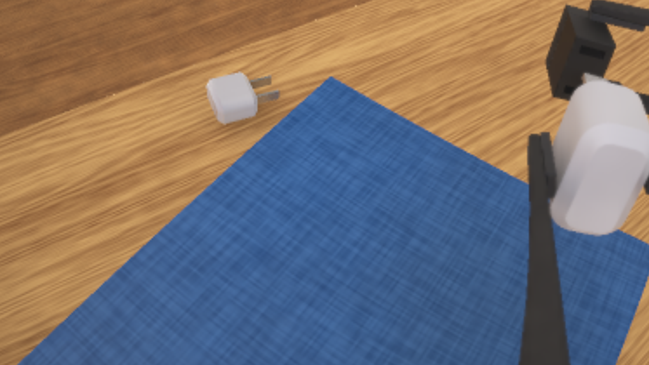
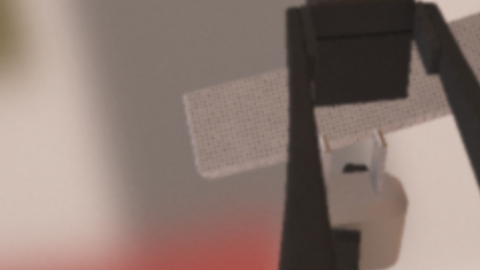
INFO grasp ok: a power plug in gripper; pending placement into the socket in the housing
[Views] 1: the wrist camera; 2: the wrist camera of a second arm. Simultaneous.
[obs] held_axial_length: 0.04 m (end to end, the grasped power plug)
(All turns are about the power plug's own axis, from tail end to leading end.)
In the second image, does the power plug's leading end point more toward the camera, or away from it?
Toward
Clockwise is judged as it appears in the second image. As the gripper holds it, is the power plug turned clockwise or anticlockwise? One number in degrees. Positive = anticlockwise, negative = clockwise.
17
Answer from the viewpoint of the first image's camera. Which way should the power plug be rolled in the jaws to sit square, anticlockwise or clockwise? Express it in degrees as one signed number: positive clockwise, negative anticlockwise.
-17
